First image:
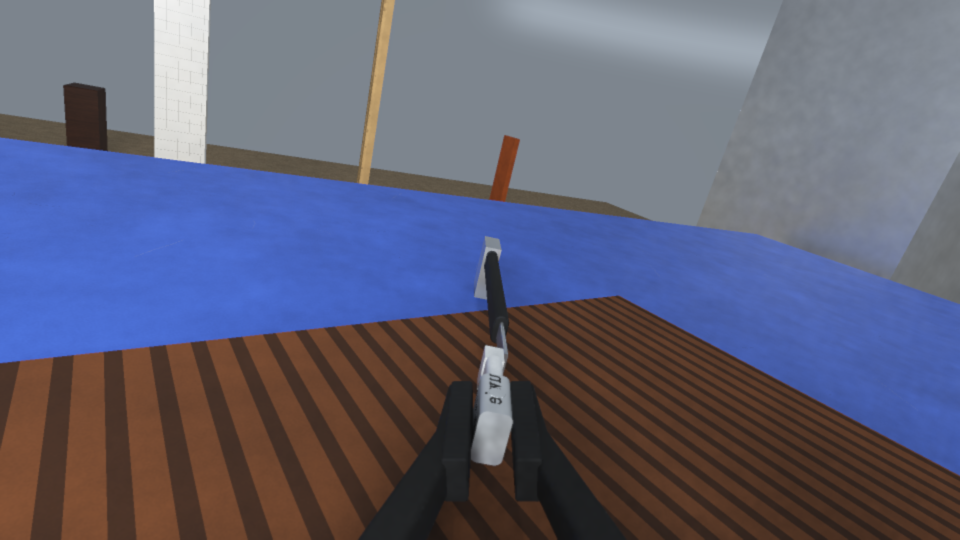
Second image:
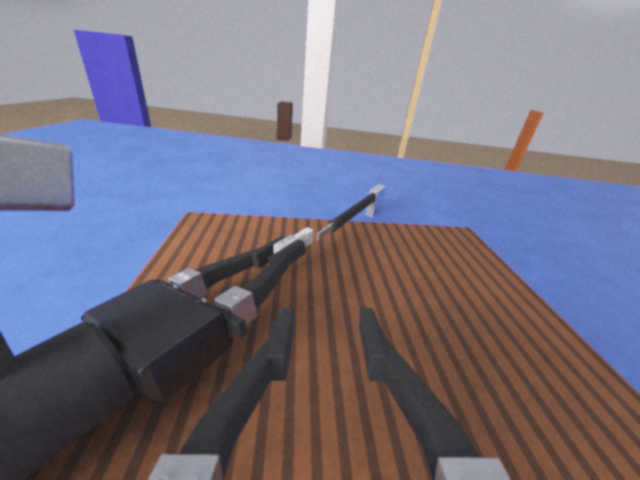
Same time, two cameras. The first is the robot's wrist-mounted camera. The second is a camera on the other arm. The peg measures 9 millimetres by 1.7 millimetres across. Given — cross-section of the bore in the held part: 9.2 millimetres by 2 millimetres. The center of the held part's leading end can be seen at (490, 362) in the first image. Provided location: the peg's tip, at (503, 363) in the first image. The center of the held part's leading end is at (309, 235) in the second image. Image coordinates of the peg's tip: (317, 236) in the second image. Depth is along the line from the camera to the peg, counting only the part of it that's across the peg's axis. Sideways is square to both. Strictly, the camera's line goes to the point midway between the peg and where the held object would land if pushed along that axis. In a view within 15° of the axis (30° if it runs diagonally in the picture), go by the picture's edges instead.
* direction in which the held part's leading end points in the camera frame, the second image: [0.57, -0.39, 0.72]
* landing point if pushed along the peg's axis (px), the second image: (312, 233)

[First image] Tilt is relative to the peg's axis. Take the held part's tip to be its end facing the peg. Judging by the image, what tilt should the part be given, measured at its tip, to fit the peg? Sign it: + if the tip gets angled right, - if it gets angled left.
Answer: -2°

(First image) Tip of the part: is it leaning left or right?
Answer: Right.

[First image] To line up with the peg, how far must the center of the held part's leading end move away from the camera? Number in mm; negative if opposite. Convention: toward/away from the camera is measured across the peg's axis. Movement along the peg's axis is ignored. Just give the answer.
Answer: 4
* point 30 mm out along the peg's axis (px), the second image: (300, 249)
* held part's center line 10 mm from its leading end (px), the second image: (303, 238)
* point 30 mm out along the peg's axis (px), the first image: (509, 406)

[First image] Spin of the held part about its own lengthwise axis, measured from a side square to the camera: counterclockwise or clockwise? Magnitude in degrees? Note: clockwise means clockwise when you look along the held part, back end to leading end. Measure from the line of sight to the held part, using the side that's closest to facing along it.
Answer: 12° clockwise

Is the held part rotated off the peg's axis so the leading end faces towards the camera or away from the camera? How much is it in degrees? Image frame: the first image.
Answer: 1° away

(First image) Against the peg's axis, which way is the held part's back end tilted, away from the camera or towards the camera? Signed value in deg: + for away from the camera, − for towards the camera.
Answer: -1
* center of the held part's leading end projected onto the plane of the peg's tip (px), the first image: (490, 356)
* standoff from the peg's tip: 5 mm
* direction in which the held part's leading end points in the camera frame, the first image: [0.02, -0.32, 0.95]

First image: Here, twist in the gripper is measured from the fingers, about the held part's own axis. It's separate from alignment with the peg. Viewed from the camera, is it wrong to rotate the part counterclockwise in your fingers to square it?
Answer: No

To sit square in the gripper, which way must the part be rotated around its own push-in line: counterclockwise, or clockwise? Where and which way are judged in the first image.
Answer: It must be rotated counterclockwise, by 13 degrees.
